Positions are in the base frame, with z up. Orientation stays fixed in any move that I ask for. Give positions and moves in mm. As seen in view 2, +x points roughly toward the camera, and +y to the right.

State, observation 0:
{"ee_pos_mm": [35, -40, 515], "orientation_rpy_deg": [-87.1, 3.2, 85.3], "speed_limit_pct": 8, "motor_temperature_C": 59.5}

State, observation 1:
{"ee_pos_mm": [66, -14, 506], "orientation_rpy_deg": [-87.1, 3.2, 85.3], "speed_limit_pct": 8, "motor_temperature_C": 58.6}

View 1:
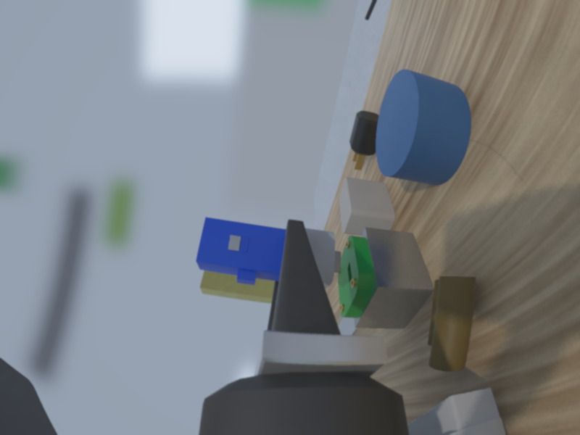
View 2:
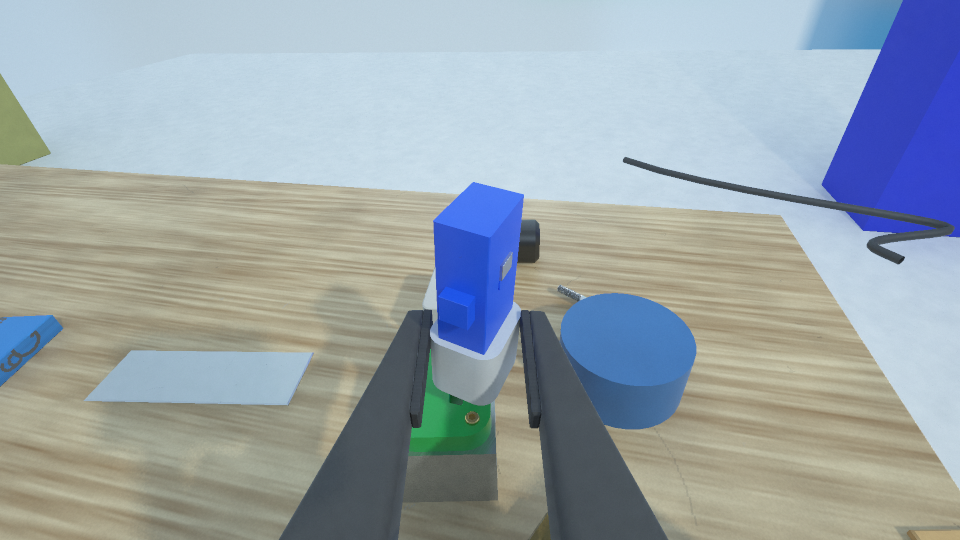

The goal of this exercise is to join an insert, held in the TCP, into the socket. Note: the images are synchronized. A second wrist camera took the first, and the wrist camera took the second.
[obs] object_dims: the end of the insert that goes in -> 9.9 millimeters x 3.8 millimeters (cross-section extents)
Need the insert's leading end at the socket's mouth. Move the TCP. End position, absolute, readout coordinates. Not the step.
[65, -20, 500]
